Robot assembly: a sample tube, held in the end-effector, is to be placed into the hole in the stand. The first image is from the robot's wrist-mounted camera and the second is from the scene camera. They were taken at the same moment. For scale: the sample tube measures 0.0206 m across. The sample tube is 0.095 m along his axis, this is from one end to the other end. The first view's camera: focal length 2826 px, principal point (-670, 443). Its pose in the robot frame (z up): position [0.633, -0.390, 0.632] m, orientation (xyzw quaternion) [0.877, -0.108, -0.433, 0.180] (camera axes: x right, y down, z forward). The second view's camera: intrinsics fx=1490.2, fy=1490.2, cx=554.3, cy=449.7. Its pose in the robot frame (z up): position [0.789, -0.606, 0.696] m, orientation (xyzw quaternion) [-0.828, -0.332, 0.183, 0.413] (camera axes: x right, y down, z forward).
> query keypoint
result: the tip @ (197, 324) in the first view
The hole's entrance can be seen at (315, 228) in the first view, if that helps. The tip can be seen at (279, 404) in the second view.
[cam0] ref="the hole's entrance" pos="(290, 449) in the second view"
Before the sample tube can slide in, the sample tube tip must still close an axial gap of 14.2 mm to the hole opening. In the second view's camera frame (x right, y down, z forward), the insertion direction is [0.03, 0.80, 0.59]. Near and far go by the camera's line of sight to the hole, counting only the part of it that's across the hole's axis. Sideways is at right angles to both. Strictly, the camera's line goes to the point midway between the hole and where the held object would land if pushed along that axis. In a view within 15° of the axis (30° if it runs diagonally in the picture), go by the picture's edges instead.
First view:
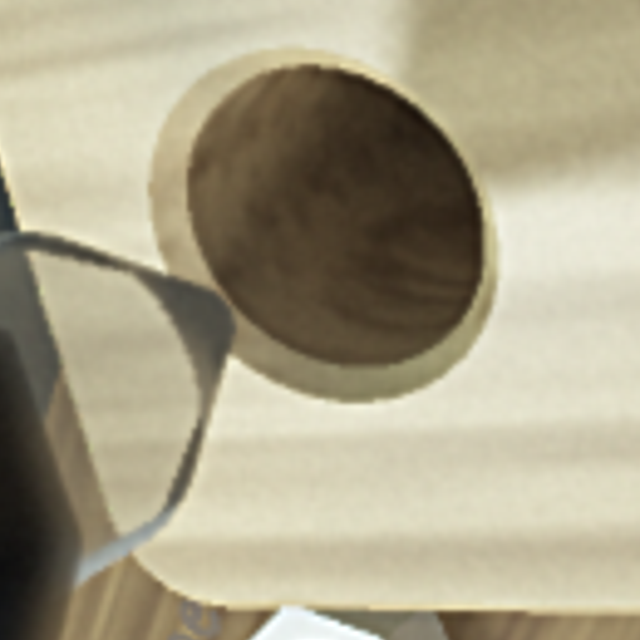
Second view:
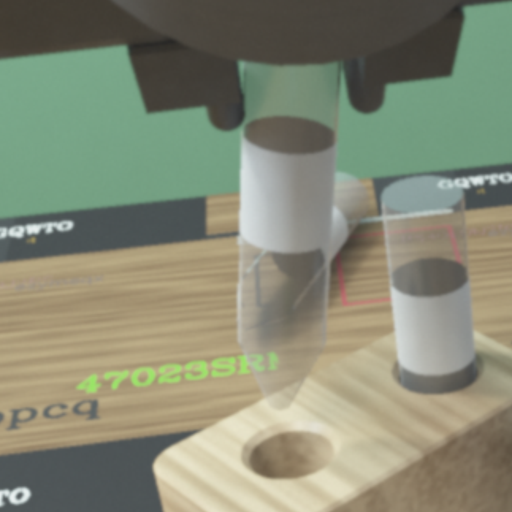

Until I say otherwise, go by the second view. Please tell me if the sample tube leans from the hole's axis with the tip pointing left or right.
left

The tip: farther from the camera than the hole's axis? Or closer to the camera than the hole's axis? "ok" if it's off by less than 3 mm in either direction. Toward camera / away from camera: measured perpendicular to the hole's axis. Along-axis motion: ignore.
ok
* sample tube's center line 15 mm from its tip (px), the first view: (73, 385)
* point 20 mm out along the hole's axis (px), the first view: (147, 346)
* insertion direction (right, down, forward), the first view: [0.72, -0.41, 0.56]
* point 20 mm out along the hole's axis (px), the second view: (280, 383)
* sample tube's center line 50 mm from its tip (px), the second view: (286, 221)
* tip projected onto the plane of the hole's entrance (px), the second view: (287, 450)
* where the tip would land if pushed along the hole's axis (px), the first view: (315, 242)
